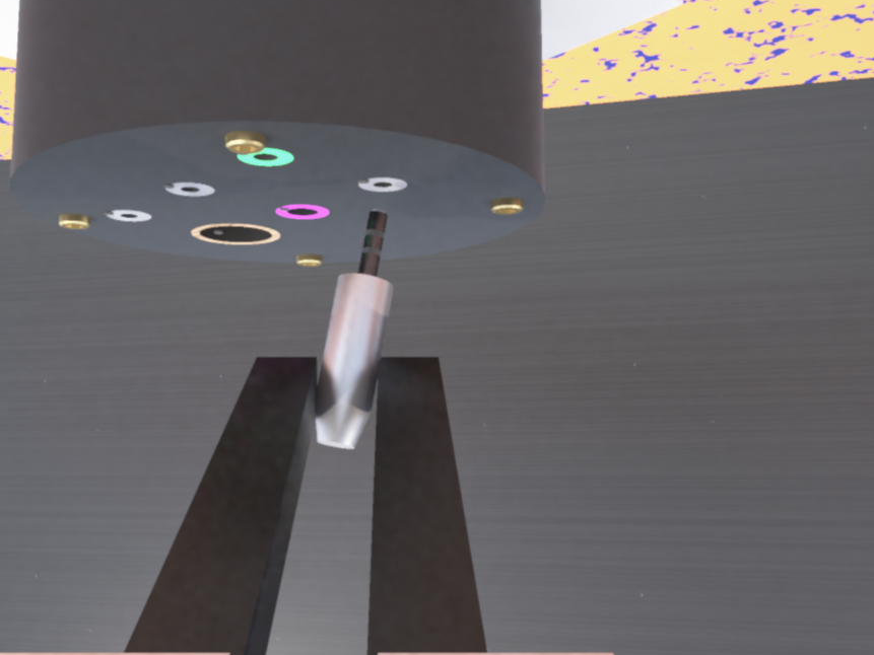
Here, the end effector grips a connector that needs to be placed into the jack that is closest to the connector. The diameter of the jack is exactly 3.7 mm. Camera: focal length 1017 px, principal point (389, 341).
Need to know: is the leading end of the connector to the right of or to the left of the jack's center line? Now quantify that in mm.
left, 0.7 mm
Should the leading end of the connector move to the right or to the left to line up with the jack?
right
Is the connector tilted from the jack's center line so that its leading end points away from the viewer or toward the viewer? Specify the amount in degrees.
away, 6°
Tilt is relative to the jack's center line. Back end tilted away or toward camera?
toward
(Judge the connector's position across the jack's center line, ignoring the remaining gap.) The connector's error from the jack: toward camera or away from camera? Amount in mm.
Toward camera, 4.3 mm.
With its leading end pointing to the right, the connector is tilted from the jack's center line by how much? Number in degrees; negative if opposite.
10
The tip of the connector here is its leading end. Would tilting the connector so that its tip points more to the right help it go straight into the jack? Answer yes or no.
no
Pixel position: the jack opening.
(382, 184)
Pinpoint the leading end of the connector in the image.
(378, 211)
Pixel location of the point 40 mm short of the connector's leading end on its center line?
(340, 420)
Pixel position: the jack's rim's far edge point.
(382, 187)
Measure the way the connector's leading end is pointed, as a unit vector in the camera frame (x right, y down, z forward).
[0.17, -0.96, 0.22]
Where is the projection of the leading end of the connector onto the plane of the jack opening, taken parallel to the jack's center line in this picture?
(378, 178)
